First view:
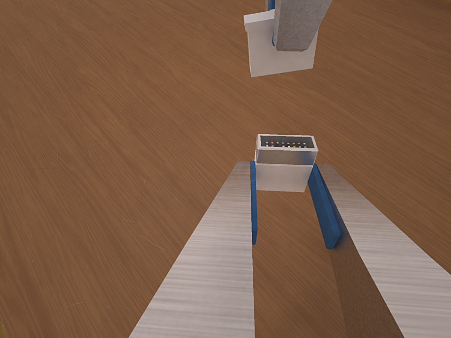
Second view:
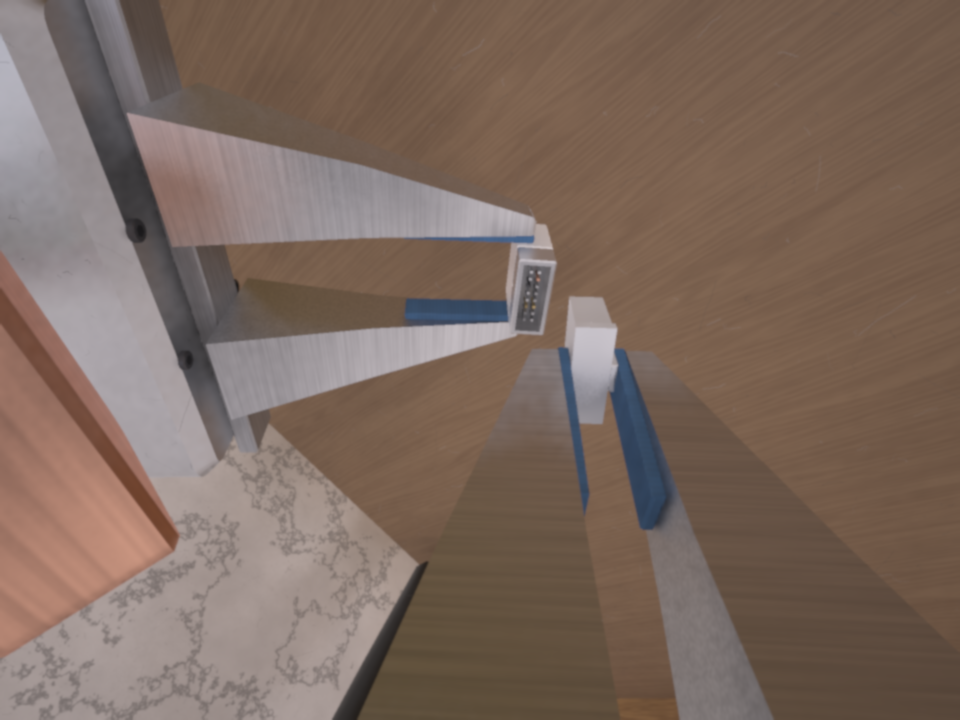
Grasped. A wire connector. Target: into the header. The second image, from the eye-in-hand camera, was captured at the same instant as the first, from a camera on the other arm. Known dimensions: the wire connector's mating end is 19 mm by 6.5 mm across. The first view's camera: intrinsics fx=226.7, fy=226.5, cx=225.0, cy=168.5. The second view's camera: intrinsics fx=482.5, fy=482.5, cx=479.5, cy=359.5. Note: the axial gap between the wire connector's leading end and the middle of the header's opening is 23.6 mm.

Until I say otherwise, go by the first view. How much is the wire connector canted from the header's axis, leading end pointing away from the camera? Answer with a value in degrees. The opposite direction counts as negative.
6.2

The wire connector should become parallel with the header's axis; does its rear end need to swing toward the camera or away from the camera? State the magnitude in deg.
Away, 6.2°

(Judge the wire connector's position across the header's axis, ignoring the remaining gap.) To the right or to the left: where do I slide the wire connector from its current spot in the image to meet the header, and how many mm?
To the right, 6.6 mm

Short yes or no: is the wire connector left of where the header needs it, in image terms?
Yes

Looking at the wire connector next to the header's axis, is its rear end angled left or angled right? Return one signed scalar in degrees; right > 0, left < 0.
-6.0

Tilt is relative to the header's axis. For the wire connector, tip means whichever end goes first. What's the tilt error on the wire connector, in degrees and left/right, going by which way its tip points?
6.0° right

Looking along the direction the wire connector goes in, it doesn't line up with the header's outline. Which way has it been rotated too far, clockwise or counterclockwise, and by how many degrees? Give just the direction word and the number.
counterclockwise 4.6

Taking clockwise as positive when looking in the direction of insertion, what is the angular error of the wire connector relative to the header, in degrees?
-4.6°

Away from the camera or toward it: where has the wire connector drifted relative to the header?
Away from it

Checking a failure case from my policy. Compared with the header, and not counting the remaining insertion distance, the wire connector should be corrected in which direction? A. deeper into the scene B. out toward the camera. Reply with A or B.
B

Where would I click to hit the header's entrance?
(286, 141)

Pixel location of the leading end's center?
(279, 68)

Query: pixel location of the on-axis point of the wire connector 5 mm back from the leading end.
(280, 52)

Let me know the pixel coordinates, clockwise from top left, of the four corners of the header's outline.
(260, 135), (311, 136), (314, 148), (260, 146)

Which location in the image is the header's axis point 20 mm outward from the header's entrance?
(297, 90)

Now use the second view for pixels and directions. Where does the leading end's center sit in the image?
(581, 338)

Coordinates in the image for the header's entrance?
(532, 300)

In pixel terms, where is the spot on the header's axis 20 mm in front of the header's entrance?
(539, 346)

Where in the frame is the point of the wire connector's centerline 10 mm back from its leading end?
(586, 362)

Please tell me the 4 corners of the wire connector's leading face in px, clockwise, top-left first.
(569, 296), (602, 296), (591, 377), (561, 376)

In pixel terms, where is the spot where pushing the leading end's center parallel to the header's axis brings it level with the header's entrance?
(565, 283)

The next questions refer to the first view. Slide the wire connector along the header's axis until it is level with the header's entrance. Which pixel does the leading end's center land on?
(271, 129)
